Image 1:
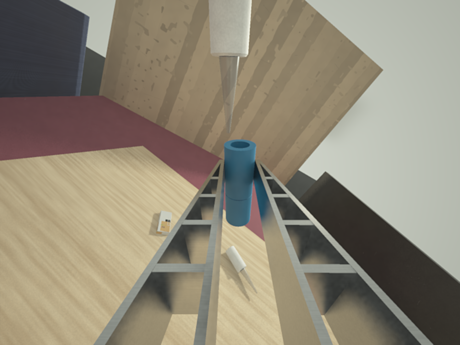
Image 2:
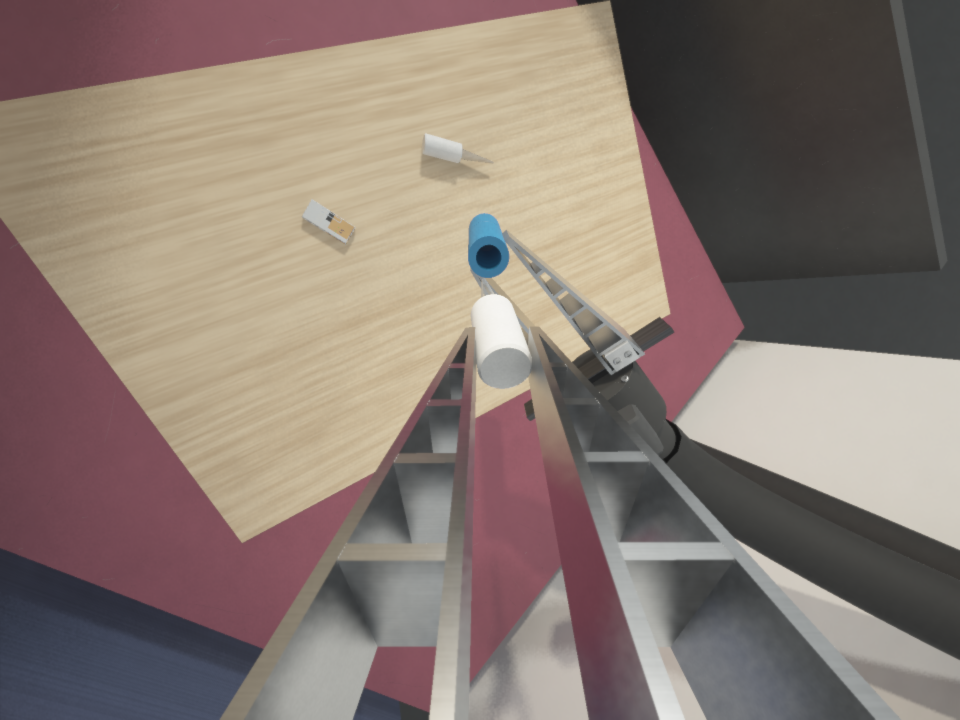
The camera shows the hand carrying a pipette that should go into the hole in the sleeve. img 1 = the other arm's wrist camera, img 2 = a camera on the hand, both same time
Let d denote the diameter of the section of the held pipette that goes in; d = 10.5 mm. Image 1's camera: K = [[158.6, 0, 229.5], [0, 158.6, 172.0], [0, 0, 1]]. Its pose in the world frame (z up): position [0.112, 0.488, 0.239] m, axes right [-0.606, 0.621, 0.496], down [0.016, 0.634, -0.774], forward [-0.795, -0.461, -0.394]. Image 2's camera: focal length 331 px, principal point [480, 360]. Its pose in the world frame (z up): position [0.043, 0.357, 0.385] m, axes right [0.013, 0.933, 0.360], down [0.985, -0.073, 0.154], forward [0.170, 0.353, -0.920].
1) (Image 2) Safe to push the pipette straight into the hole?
Not yet. Swing the pipette's rear end 3° left and 2° toward the camera, pivoting on its tip. Move the pipette 4.1 mm right and 8.5 mm toward the camera. Then guide it straight in.
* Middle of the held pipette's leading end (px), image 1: [228, 132]
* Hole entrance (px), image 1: [239, 144]
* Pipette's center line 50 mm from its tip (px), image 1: [229, 29]
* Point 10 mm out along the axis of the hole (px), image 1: [240, 130]
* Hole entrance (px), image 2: [488, 257]
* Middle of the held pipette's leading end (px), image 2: [483, 280]
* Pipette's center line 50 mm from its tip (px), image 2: [494, 324]
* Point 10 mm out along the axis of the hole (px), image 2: [489, 263]
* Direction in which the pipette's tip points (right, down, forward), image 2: [-0.08, -0.56, 0.82]
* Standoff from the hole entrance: 9.8 mm
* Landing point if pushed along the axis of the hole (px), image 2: [483, 274]
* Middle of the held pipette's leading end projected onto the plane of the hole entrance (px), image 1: [228, 147]
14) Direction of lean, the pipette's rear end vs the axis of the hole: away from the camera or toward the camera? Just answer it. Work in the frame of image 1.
Toward
